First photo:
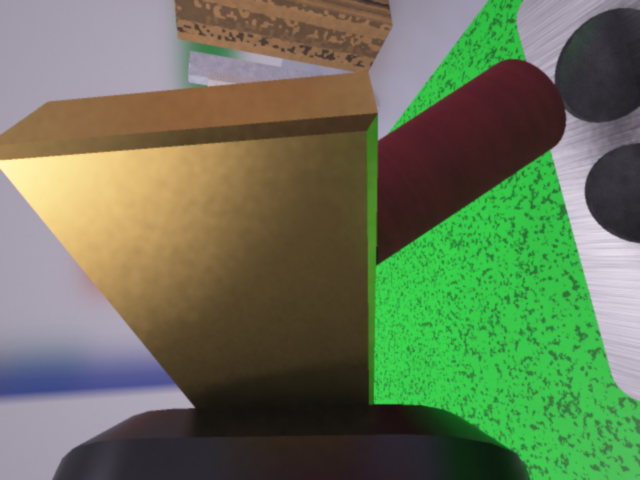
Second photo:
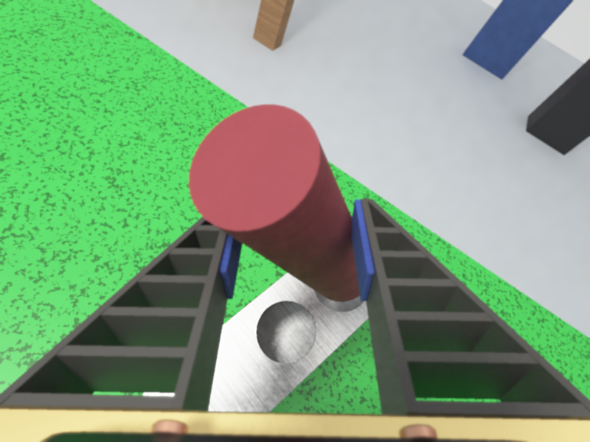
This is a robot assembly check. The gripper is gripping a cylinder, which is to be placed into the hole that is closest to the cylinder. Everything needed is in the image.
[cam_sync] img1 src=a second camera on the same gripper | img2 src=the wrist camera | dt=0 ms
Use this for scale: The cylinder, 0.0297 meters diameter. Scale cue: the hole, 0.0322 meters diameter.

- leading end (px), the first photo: [520, 108]
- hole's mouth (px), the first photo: [603, 69]
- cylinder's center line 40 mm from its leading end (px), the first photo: [408, 182]
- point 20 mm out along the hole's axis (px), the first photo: [556, 79]
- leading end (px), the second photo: [340, 270]
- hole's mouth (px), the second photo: [340, 283]
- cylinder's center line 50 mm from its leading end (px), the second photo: [315, 240]
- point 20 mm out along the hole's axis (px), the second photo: [348, 275]
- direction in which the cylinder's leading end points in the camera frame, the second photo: [0.30, 0.34, 0.89]
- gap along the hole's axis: 31.9 mm
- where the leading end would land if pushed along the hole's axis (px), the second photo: [330, 284]
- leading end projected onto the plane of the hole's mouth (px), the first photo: [596, 90]
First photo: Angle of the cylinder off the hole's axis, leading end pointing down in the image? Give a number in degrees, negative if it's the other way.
-19
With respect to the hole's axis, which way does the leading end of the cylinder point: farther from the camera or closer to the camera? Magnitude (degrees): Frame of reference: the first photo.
closer, 9 degrees
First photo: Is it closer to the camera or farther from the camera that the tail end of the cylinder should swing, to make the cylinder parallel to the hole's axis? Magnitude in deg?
closer, 9 degrees
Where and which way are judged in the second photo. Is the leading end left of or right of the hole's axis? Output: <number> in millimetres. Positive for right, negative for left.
-6.2
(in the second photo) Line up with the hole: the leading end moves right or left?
right
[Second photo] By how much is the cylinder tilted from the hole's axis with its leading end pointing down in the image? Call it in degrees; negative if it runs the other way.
-1
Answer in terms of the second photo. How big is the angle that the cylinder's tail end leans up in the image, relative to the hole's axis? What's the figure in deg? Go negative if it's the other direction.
-1
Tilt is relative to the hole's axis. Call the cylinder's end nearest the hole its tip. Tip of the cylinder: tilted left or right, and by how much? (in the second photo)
Right by 21°
